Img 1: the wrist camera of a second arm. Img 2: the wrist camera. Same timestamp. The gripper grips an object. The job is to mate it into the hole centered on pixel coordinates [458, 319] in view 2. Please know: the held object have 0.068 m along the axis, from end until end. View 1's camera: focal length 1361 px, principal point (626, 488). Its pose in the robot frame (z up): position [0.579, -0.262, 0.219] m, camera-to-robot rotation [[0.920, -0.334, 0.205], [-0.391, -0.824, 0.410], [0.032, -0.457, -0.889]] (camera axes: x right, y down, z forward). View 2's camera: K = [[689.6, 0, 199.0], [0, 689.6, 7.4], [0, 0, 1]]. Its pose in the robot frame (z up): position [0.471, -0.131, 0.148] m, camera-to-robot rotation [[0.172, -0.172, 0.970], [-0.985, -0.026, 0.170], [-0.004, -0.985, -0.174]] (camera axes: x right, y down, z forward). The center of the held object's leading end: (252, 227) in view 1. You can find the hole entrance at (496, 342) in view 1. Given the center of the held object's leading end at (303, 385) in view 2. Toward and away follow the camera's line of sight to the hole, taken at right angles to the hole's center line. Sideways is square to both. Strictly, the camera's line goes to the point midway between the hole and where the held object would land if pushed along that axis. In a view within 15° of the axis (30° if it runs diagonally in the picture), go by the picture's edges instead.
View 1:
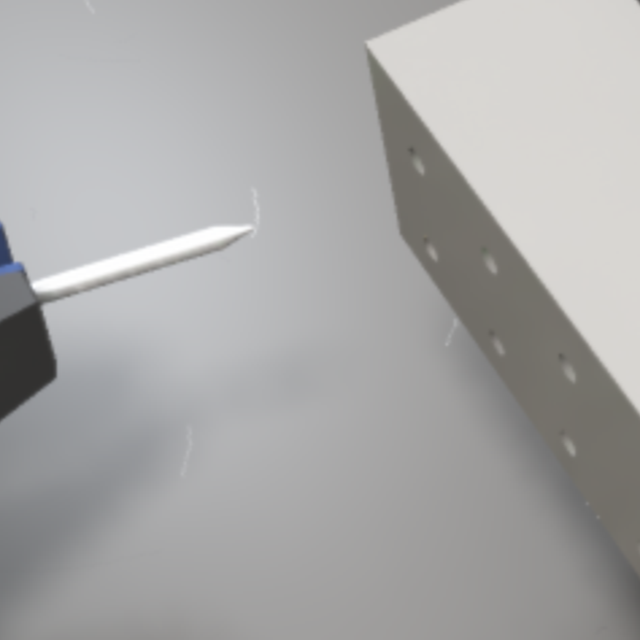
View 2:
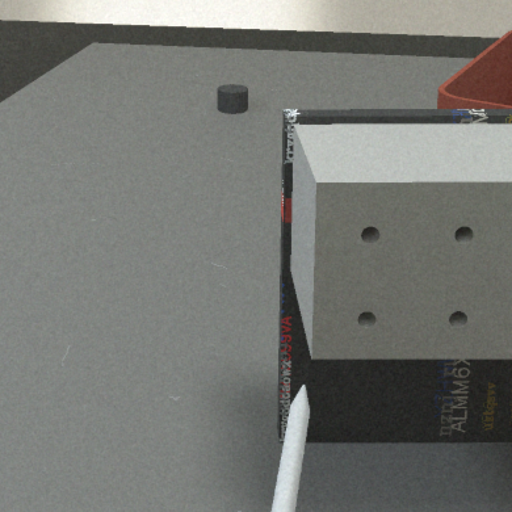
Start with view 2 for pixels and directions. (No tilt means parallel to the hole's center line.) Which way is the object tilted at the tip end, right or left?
Right
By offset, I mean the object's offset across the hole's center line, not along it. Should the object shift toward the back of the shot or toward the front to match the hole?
Toward the back
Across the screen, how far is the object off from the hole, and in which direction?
32.0 mm to the left
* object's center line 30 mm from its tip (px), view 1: (49, 289)
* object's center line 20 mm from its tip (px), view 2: (286, 491)
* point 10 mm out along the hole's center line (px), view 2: (477, 351)
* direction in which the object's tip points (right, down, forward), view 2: [0.27, -0.29, 0.92]
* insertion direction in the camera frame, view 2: [0.00, -0.17, 0.98]
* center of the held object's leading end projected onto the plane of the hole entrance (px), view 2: (289, 316)
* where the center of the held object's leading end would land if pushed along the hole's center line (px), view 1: (377, 171)
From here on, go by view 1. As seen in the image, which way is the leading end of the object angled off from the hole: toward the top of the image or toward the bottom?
bottom
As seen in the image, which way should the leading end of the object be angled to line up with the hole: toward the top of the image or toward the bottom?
top
